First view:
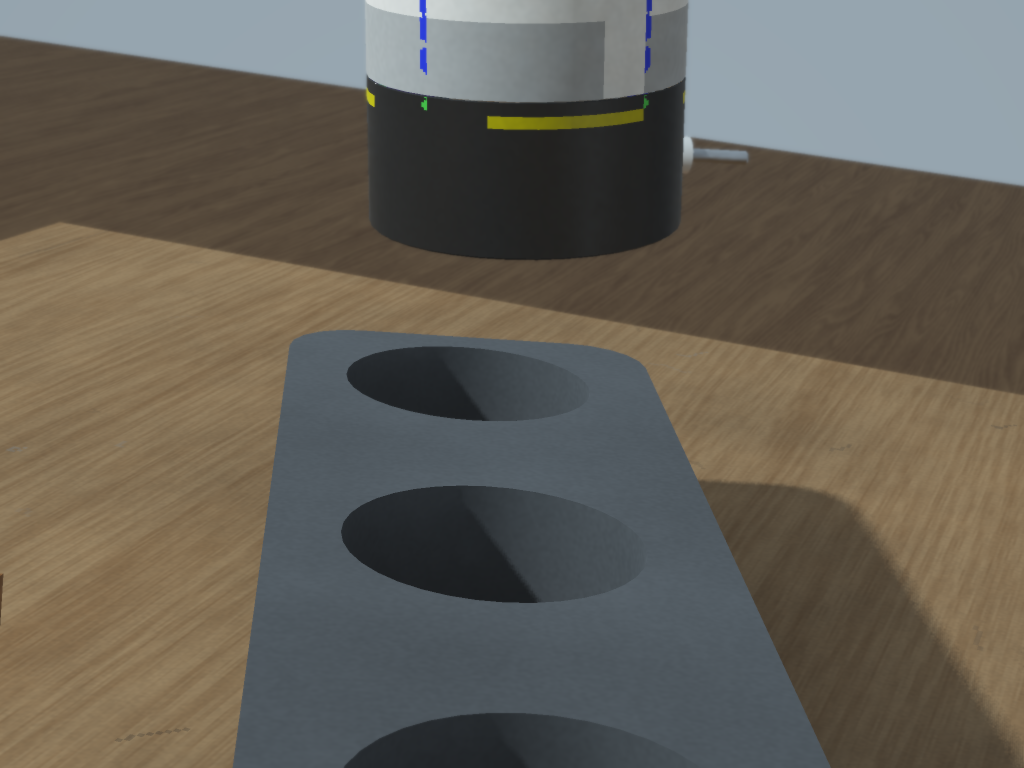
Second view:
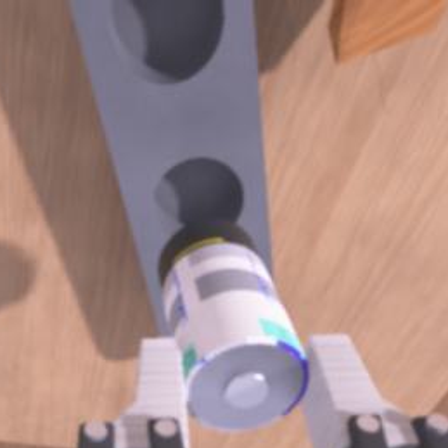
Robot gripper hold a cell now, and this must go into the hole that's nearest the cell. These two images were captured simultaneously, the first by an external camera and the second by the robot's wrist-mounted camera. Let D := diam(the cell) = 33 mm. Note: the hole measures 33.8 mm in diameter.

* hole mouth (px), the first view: [494, 540]
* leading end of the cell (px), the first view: [524, 220]
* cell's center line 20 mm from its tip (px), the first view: [526, 31]
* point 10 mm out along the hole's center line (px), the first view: [502, 454]
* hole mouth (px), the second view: [198, 203]
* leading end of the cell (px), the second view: [206, 265]
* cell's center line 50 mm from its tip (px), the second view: [237, 361]
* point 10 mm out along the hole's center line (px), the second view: [200, 217]
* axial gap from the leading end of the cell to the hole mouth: 35 mm
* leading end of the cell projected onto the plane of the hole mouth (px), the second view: [198, 211]
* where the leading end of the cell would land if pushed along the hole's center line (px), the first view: [496, 529]
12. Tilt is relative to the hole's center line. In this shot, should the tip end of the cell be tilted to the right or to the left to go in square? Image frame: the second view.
It should be tilted to the right.
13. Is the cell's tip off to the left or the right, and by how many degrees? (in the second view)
The left, 5°
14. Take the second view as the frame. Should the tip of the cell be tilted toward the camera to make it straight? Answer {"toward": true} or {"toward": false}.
{"toward": true}
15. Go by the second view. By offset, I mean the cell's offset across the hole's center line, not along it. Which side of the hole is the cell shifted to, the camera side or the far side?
The far side, 3 mm.
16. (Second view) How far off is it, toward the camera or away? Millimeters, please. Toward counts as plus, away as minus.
-3 mm
